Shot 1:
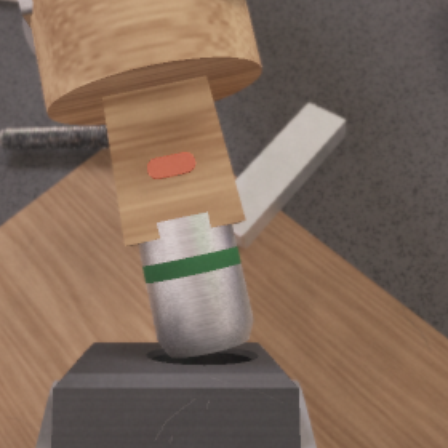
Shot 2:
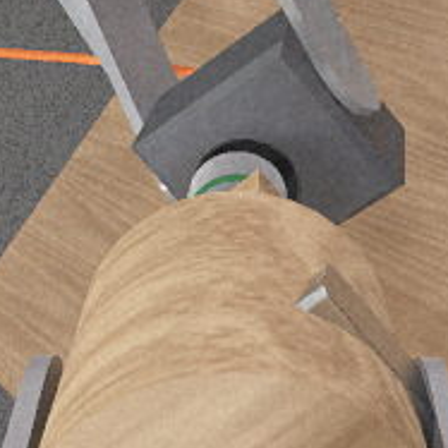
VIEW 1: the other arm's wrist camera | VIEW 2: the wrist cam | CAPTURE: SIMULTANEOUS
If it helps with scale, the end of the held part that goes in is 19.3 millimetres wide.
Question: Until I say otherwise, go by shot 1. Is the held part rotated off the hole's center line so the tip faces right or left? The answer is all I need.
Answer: right
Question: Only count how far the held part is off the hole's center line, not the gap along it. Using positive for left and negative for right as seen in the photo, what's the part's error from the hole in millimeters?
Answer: -1 mm
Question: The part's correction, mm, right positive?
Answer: -1 mm
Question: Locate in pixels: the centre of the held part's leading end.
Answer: [209, 346]
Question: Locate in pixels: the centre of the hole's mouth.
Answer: [201, 354]
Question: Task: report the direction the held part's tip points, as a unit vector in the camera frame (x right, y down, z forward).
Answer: [0.21, 0.97, -0.16]
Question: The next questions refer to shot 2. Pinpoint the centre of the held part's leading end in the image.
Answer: [237, 191]
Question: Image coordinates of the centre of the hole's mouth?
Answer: [248, 187]
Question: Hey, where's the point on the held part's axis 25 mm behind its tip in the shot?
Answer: [236, 250]
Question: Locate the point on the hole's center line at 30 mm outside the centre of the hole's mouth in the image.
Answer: [220, 279]
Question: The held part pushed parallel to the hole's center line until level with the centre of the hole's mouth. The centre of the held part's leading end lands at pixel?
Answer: [239, 186]
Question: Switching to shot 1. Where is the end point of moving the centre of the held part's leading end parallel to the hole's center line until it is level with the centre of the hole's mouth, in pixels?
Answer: [209, 355]
